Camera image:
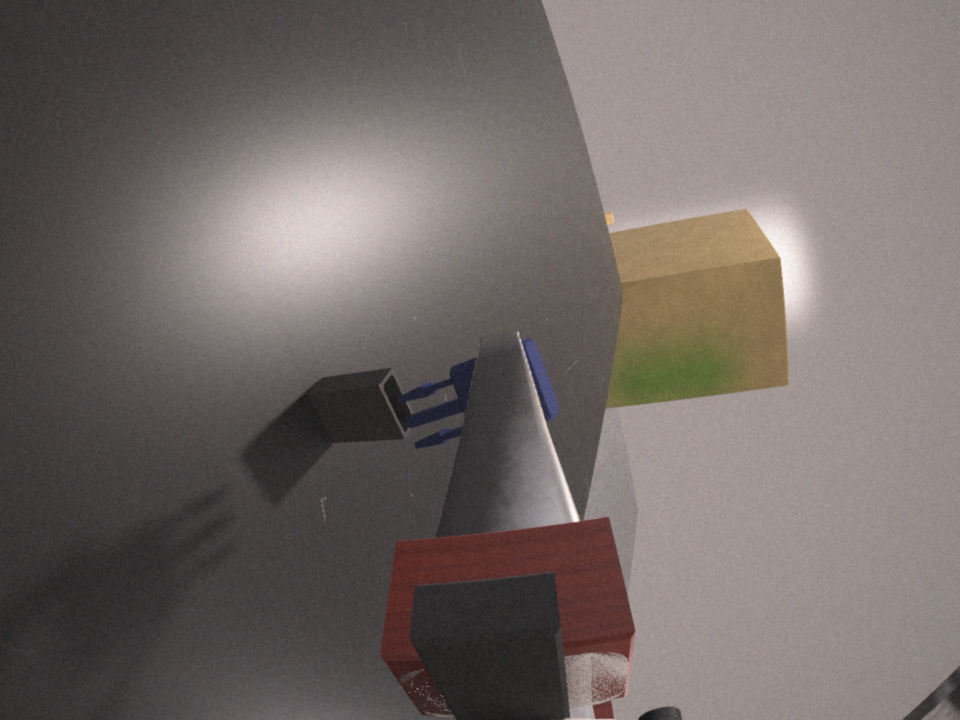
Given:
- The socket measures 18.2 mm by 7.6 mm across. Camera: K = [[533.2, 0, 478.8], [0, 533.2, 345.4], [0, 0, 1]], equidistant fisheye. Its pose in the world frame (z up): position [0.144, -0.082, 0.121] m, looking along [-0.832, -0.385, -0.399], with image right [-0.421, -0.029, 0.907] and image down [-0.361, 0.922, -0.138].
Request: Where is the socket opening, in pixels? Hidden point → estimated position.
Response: [398, 403]
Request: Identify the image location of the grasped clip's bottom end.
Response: [412, 420]
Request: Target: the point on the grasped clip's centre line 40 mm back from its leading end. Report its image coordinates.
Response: [534, 380]
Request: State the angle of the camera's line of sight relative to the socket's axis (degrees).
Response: 57.1°
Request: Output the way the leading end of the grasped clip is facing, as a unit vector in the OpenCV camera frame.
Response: [-0.84, 0.32, 0.44]
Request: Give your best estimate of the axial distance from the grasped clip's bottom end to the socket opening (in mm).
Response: 9.2 mm
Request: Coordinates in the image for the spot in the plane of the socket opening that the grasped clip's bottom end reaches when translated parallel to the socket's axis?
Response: [386, 422]
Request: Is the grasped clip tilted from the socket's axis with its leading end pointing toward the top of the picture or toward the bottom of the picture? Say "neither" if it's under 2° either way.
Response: Down
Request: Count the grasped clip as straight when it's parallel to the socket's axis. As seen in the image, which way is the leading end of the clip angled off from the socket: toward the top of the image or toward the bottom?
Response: bottom
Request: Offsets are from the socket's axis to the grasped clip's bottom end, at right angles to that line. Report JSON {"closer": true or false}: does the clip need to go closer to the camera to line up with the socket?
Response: {"closer": false}
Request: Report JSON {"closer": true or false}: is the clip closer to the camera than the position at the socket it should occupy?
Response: {"closer": true}
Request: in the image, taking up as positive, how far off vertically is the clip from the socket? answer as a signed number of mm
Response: -5.5 mm
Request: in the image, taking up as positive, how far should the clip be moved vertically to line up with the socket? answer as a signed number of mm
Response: +5.5 mm
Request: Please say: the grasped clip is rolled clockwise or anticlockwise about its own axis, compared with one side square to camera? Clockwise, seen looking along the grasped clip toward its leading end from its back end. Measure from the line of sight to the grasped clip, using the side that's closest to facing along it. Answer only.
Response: Anticlockwise
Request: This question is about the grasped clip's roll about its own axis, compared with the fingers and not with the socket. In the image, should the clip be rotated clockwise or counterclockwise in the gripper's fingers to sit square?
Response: counterclockwise
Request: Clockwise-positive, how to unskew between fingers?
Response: -24.7°
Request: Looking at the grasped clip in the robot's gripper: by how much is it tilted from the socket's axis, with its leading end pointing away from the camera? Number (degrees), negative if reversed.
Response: 4.4
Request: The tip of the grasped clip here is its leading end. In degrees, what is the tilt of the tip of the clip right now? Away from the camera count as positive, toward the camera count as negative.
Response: +4.4°
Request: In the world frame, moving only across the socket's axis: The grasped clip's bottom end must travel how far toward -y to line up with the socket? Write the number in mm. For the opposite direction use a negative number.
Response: 7.6
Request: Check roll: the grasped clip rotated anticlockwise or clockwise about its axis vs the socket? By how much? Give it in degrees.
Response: Clockwise, 23.9°
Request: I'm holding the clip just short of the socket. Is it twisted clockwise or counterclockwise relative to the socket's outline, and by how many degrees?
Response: Clockwise, 23.9 degrees.
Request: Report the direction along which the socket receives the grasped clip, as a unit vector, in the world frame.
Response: [0.00, 0.00, -1.00]
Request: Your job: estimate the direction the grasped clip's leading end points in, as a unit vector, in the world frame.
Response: [-0.13, 0.15, -0.98]
